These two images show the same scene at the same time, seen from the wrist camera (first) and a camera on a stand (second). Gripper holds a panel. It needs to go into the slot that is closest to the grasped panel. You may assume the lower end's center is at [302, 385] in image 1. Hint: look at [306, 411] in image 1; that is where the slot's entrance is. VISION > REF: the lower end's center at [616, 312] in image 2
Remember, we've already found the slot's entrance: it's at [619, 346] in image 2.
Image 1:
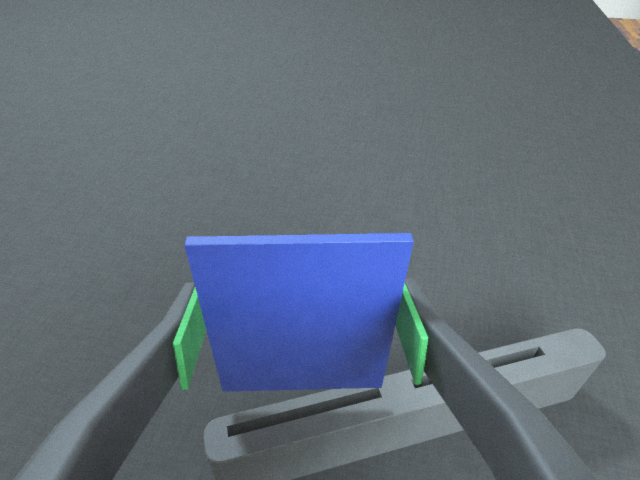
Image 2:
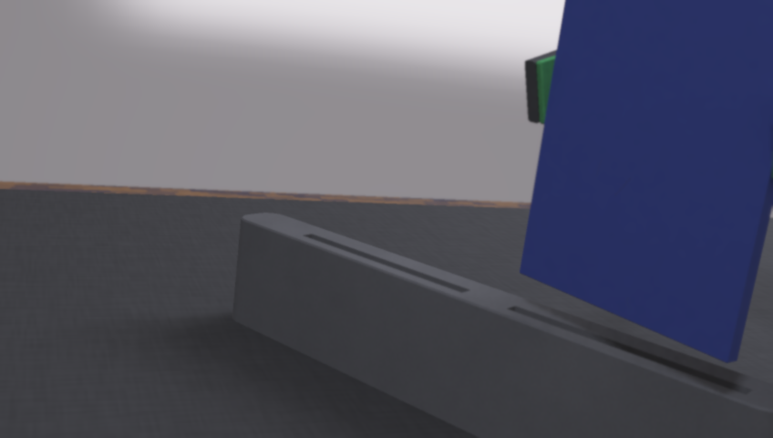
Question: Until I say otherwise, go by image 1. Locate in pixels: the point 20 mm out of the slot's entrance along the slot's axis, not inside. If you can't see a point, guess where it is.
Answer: [306, 387]
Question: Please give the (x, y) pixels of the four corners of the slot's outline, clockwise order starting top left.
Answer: [226, 426], [378, 387], [382, 397], [228, 437]
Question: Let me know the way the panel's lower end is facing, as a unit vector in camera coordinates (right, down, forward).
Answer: [0.00, 0.73, 0.68]
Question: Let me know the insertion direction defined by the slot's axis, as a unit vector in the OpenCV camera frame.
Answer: [0.00, 0.74, 0.68]
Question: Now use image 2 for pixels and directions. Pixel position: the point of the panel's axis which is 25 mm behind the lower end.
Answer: [634, 219]
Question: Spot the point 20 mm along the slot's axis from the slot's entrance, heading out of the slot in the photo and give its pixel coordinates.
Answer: [633, 274]
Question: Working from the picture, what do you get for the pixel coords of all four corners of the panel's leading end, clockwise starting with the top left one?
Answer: [519, 273], [528, 272], [736, 361], [727, 363]
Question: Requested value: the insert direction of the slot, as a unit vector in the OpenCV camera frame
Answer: [-0.12, 0.97, 0.23]
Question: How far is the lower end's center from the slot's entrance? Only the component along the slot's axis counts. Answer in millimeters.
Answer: 10.7 mm
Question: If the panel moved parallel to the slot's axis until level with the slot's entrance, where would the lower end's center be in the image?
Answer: [608, 351]
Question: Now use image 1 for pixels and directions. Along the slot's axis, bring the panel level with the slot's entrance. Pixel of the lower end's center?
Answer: [302, 398]
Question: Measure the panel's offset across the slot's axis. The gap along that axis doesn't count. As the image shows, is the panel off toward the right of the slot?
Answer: No
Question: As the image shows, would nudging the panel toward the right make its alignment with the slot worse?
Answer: No
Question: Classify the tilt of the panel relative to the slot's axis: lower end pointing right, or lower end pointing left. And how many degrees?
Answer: 0°
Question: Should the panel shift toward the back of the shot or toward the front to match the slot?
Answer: Toward the front
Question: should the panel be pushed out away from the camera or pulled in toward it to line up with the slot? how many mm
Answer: pulled in toward the camera, 6.2 mm
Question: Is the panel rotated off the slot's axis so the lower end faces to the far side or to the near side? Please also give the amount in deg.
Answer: 0°
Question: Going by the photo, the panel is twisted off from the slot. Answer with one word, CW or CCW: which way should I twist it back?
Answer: CCW
